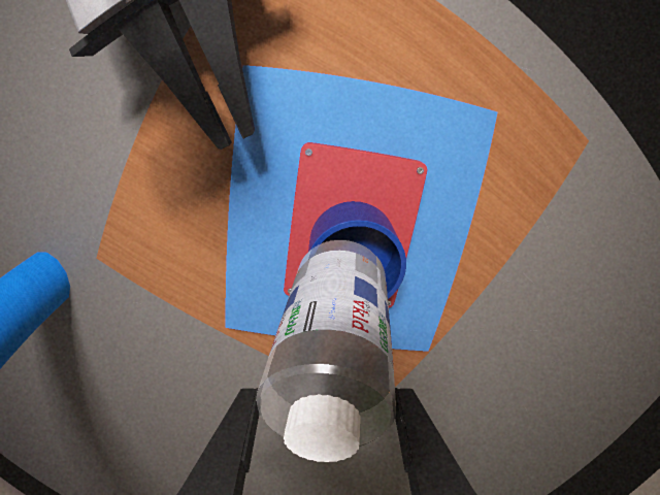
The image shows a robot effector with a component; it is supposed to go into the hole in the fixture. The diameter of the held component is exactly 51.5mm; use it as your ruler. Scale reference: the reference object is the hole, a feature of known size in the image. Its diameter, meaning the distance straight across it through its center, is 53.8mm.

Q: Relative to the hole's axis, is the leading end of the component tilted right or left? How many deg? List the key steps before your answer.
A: Leading end at [341, 278]
50 mm back along its center line: [335, 332]
If it were straight, that would be at [345, 329]
The difference has a component of 10.7 px left
At about 2.15 px/mm, that's 10.7 / 2.15 = 5.0 mm
Its back end leans asin(5.0 / 50) = 6° that way, so its leading end points right
So: right, 6 degrees

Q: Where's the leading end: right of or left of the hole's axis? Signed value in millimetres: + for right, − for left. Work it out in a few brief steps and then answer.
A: Leading end at [341, 278], hole at [357, 268]
Gap along the axis ≈ 6.2 mm
Pushed straight in, it lands at [341, 273]
Its miss has a component of 16.7 px left
Scale that way ≈ 1.66 px/mm
Offset = 16.7 / 1.66 = 10.1 mm
So: -10.1

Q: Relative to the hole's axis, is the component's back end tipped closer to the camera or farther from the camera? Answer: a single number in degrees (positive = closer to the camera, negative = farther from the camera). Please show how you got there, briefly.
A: Leading end at [341, 278]
50 mm back along its center line: [335, 332]
If it were straight, that would be at [345, 329]
The difference has a component of 2.8 px farther from the camera
At about 1.71 px/mm, that's 2.8 / 1.71 = 1.6 mm
Its back end leans asin(1.6 / 50) = 2° that way, so its leading end points closer to the camera
So: -2

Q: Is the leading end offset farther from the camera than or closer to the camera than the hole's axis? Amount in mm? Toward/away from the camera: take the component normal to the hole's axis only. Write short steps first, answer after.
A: Leading end at [341, 278], hole at [357, 268]
Gap along the axis ≈ 6.2 mm
Pushed straight in, it lands at [341, 273]
Its miss has a component of 3.4 px farther from the camera
Scale that way ≈ 1.48 px/mm
Offset = 3.4 / 1.48 = 2.3 mm
So: farther, 2.3 mm

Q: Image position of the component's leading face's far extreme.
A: [346, 311]

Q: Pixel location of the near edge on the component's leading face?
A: [336, 242]

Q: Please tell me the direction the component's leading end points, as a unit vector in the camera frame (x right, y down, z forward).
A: [0.09, -0.42, 0.90]

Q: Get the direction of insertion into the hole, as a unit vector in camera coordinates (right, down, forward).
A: [0.00, -0.37, 0.93]

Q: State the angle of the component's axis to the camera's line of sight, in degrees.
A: 31 degrees
